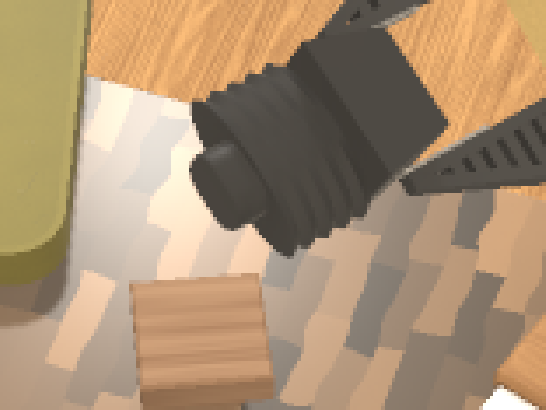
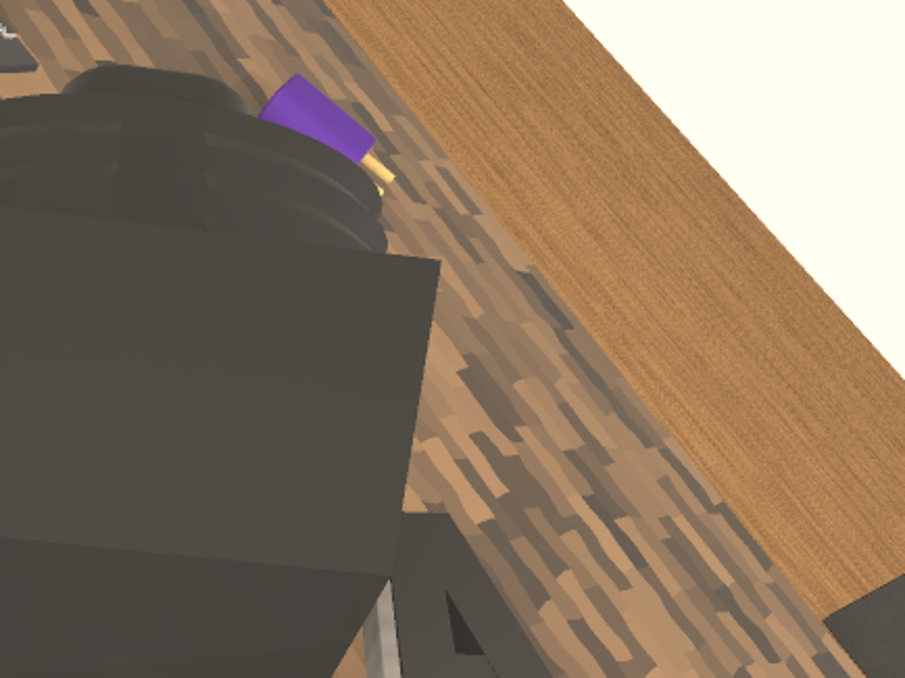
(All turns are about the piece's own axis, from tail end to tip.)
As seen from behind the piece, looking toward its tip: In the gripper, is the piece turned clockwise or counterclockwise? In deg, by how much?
6° clockwise

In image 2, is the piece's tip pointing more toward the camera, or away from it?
Away
